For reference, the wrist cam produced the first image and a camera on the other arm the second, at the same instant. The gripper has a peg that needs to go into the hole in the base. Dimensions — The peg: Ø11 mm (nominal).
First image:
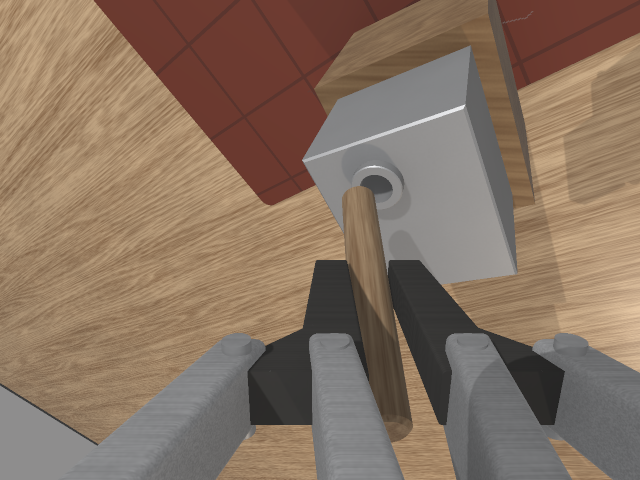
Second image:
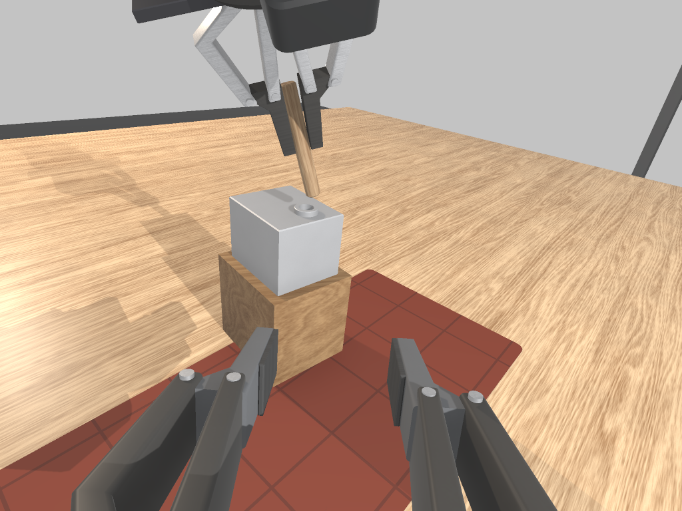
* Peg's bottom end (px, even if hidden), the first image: (358, 198)
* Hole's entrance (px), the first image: (376, 189)
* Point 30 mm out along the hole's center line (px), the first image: (358, 244)
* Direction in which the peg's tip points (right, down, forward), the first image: [0.00, -0.67, 0.74]
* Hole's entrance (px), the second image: (306, 207)
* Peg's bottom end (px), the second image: (313, 194)
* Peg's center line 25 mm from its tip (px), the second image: (306, 163)
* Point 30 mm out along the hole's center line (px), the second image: (308, 168)
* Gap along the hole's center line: 11.5 mm
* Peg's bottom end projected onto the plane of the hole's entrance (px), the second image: (312, 208)
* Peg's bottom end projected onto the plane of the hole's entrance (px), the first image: (365, 179)
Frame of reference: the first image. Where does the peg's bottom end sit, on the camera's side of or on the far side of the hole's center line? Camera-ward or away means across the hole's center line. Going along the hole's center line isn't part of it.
Camera's side
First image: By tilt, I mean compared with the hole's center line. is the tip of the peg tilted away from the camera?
yes
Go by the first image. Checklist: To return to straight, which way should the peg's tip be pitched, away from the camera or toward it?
The tip should be pitched 5.1° toward the camera.
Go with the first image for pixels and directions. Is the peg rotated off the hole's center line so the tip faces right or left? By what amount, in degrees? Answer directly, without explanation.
15.3° left
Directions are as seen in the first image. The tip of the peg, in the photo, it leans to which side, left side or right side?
left
